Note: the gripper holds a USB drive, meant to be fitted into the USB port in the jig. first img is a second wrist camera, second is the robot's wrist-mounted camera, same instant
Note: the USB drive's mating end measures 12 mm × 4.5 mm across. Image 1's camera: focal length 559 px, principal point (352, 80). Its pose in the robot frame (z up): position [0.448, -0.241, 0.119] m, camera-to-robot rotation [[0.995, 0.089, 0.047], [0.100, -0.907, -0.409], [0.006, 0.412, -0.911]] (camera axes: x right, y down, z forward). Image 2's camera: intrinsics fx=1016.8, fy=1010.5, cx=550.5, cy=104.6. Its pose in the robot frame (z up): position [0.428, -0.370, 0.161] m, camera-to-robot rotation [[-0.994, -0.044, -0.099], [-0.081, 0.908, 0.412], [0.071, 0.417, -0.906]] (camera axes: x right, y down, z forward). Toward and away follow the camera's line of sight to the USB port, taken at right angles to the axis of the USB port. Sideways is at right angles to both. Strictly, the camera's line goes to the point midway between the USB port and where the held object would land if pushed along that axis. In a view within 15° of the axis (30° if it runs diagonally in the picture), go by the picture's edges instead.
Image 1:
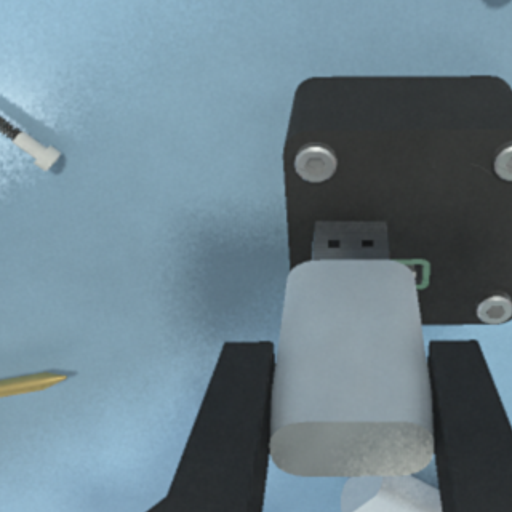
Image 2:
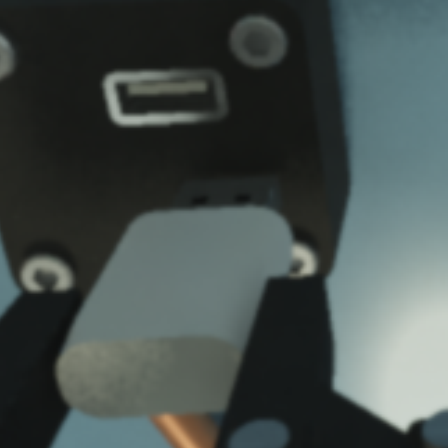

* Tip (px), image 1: (350, 231)
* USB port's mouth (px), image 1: (389, 274)
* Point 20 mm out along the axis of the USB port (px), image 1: (398, 371)
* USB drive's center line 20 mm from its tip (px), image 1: (351, 327)
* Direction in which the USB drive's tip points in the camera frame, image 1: [-0.01, -0.41, 0.91]
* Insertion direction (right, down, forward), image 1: [-0.01, -0.41, 0.91]
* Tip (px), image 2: (233, 192)
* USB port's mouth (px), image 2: (166, 97)
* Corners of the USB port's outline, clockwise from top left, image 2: (113, 82), (213, 77), (219, 111), (120, 116)
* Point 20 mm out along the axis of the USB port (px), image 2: (117, 172)
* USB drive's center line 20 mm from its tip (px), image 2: (195, 281)
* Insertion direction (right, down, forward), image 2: [-0.07, -0.42, 0.91]
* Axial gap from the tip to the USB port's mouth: 3.2 mm
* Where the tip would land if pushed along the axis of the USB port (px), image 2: (238, 180)
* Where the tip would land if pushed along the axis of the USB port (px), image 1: (350, 219)
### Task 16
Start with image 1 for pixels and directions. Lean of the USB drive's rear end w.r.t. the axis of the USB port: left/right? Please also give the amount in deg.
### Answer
0°
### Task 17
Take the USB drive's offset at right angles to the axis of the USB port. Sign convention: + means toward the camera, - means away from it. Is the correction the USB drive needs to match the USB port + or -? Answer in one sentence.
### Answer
The correction is -.
